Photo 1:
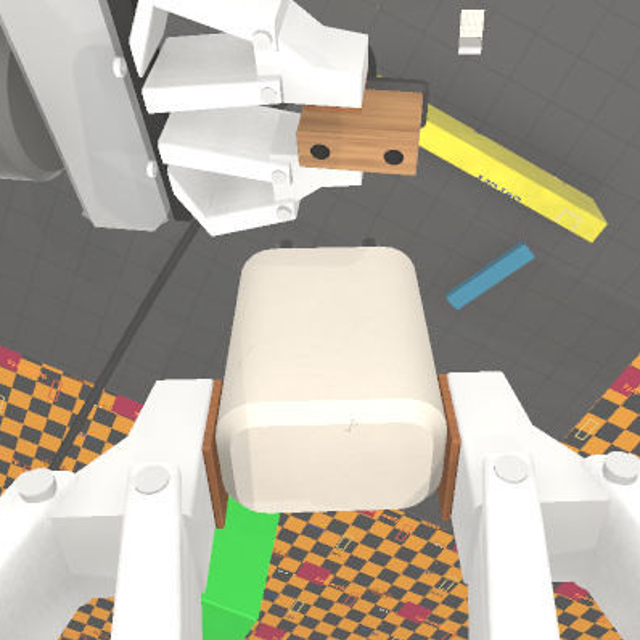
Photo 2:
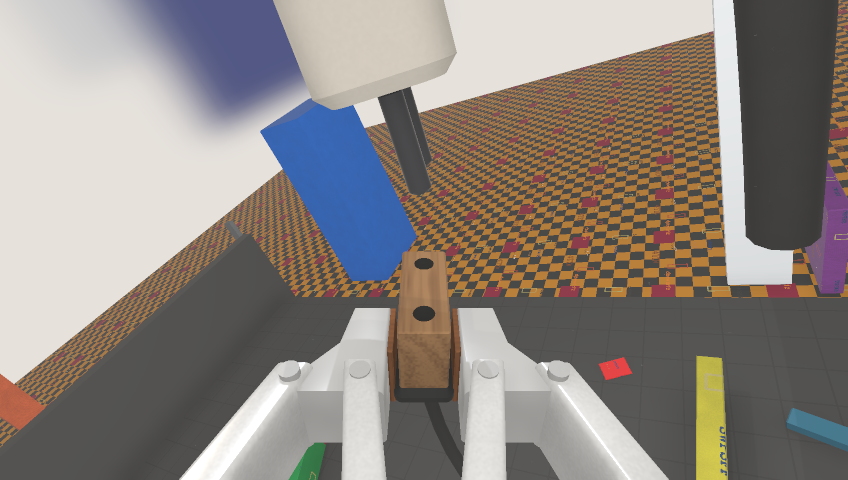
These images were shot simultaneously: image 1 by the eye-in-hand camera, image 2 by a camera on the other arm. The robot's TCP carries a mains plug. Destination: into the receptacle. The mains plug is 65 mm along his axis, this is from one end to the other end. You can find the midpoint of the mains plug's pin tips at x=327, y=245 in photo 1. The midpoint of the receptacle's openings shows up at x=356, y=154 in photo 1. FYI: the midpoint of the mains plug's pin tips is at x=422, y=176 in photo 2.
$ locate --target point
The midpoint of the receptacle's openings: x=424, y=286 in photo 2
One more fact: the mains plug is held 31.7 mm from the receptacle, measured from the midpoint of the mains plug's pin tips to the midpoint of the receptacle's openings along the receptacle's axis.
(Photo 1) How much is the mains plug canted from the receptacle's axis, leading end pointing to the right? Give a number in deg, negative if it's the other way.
-7

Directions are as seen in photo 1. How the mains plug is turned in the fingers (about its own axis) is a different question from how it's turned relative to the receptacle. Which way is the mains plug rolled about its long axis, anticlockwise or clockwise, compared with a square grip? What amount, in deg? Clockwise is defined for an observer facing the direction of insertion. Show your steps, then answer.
Across its leading end, its midline runs from x=277, y=246 to x=378, y=244
Square in the fingers, that would run from x=277, y=246 to x=378, y=244
So it's rolled about 0°
Final answer: 0 deg

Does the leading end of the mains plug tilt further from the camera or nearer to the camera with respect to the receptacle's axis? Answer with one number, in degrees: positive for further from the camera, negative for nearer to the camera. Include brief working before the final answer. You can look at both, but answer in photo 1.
If it were straight, the mains plug would be seen about 50° from end-on
It's seen about 32° from end-on
Its tail end leans 50 - 32 = 18° nearer to the camera, so its leading end points further from the camera
Final answer: 18

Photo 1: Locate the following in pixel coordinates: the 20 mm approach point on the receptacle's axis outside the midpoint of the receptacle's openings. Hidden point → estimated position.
x=346, y=210

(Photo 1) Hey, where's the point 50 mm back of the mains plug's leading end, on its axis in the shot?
x=331, y=401

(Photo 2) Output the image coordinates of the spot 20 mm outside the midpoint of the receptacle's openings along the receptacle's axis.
x=424, y=218

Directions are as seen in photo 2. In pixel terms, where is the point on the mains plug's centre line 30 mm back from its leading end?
x=372, y=17

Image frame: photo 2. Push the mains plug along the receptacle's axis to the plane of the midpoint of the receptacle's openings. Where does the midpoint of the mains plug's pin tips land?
x=422, y=294

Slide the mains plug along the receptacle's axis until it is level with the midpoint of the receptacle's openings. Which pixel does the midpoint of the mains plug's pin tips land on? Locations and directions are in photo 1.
x=345, y=152

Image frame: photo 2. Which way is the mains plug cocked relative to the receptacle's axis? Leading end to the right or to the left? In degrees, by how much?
Right, 17 deg

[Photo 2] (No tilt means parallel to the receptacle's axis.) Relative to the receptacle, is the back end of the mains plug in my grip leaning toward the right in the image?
No
